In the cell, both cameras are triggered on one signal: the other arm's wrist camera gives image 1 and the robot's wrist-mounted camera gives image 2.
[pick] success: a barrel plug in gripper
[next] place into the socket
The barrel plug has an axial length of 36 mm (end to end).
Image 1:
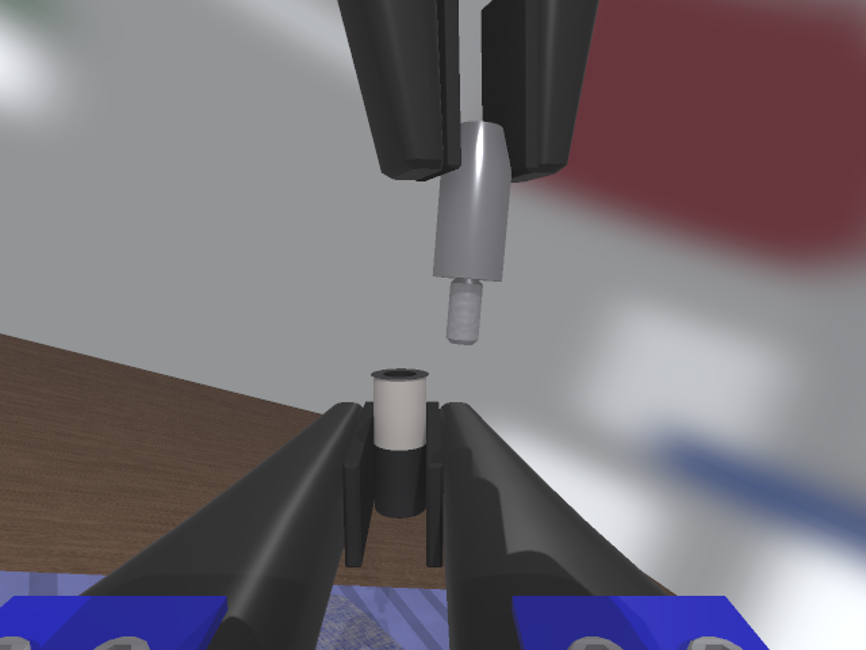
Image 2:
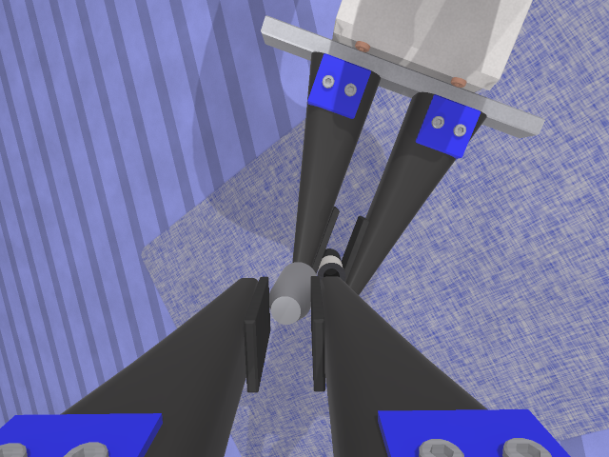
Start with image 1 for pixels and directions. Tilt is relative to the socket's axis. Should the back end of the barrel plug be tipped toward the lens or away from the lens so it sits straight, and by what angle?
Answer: Toward the lens, 2°

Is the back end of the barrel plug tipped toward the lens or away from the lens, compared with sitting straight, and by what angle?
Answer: Away from the lens, 2°

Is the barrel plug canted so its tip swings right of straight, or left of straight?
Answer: Left

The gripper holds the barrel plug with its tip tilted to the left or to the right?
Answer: The tip is tilted to the left.

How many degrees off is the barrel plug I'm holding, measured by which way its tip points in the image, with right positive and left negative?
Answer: -4°

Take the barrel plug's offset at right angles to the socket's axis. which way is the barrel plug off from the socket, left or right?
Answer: right
